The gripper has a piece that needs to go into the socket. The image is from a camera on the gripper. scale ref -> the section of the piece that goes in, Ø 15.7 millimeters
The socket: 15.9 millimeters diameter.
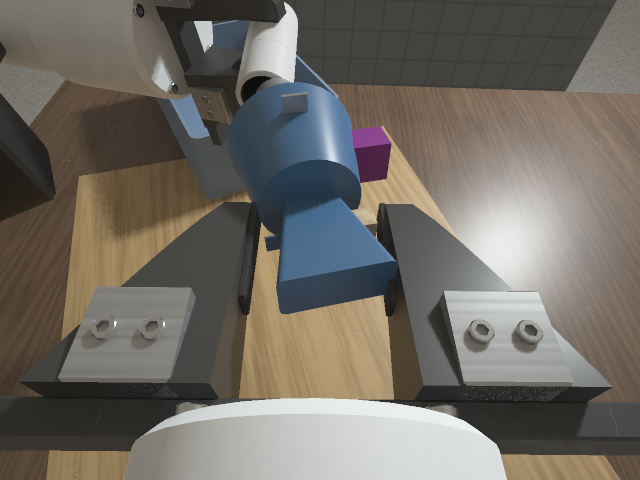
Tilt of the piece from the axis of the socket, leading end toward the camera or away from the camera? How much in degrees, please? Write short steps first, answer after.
Leading end at [276, 98]
50 mm back along its center line: [304, 185]
If it were straight, that would be at [264, 210]
The difference has a component of 24.9 px toward the camera
At about 2.31 px/mm, that's 24.9 / 2.31 = 10.8 mm
Its rear end leans asin(10.8 / 50) = 12° that way, so its leading end points away from the camera
=> away, 12 deg
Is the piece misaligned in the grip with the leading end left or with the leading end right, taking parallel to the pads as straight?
left
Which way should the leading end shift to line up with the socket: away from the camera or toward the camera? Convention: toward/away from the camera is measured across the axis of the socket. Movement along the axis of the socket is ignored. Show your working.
Leading end at [276, 98], socket at [264, 96]
Gap along the axis ≈ 2.7 mm
Pushed straight in, it lands at [277, 94]
Its miss has a component of 5.1 px toward the camera
Scale that way ≈ 2.34 px/mm
Offset = 5.1 / 2.34 = 2.2 mm
=> away
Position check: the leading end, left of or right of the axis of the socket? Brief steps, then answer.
Leading end at [276, 98], socket at [264, 96]
Gap along the axis ≈ 2.7 mm
Pushed straight in, it lands at [277, 94]
Its miss has a component of 12.6 px right
Scale that way ≈ 2.83 px/mm
Offset = 12.6 / 2.83 = 4.5 mm
=> right
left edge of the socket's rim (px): [242, 92]
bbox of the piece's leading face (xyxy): [255, 78, 297, 118]
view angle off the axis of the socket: 37 deg
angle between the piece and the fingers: 14 deg
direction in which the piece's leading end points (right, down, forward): [-0.22, -0.70, 0.68]
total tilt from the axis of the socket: 17 deg
